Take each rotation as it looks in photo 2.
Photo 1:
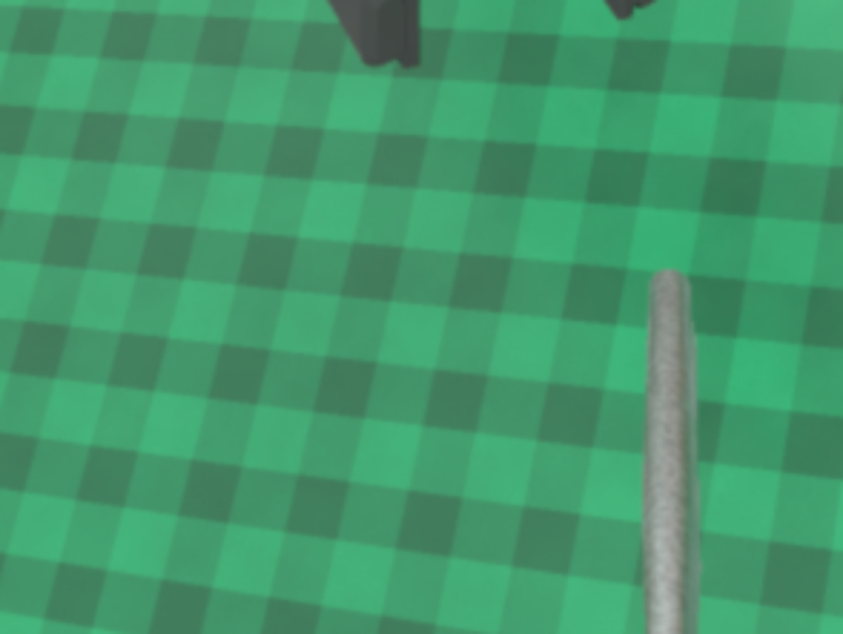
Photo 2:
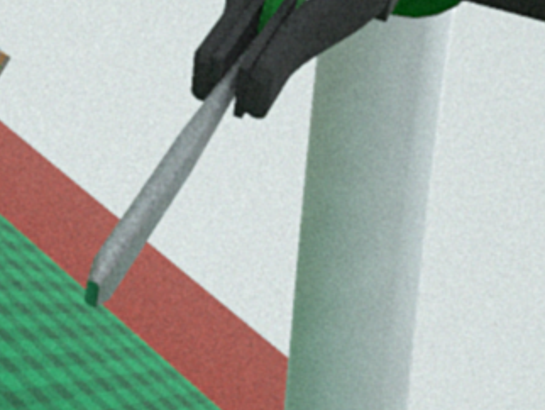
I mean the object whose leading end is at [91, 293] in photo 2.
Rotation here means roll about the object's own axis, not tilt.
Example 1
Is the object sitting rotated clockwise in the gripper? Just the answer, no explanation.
yes
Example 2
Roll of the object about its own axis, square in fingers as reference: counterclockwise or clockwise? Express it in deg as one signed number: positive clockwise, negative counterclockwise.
6
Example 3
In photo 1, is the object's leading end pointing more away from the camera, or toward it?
away
